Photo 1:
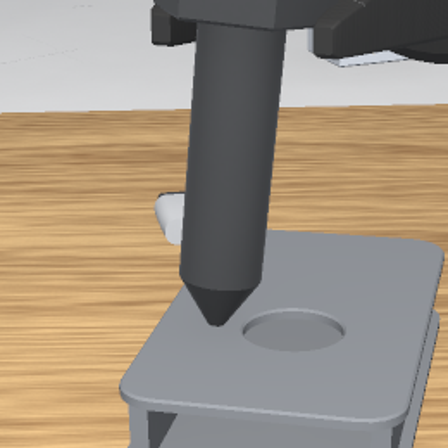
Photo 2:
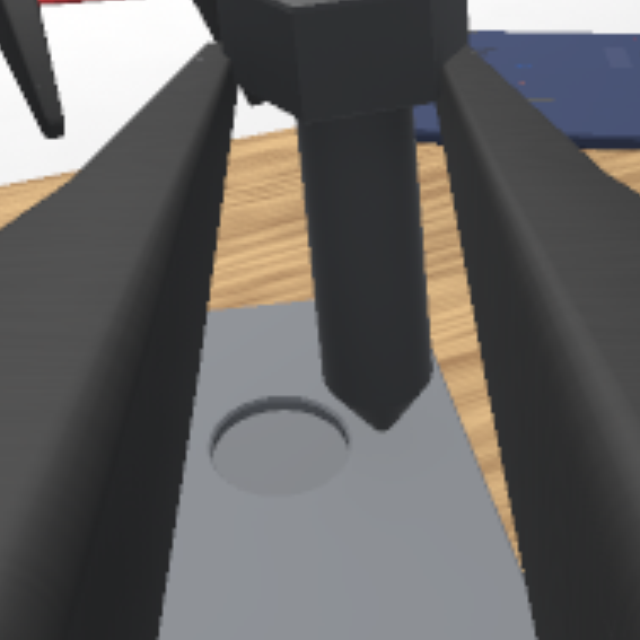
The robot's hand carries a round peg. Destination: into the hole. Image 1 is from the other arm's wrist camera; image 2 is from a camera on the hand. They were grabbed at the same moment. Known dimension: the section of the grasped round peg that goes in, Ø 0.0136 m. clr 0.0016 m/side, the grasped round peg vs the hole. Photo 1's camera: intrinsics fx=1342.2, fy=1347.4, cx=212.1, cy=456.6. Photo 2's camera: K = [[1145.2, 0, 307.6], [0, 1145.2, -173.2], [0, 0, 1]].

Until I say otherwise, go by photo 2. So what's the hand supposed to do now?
Swing the round peg's upper end 3.9° to the right and 5.1° further from the camera, pivoting on its bottom. Shift the round peg 12.6 mm to the left and 2.8 mm nearer to the camera. Then slide it straight in.

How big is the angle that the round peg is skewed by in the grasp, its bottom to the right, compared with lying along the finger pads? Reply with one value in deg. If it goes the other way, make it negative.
3.9
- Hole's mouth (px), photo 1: (293,329)
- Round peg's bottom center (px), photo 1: (216,323)
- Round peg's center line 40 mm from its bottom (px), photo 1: (237,77)
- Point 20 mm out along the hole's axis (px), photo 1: (295,212)
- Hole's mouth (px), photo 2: (280,443)
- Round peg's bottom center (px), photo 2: (382,423)
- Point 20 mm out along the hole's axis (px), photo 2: (275,292)
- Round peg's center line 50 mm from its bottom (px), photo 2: (349,56)
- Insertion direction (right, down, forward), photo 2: [0.02, 0.98, 0.17]
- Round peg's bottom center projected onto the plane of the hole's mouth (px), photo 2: (382,425)
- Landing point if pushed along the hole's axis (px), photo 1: (216,325)

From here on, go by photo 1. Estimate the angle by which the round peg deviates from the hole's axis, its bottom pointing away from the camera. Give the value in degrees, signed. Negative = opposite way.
-3.4
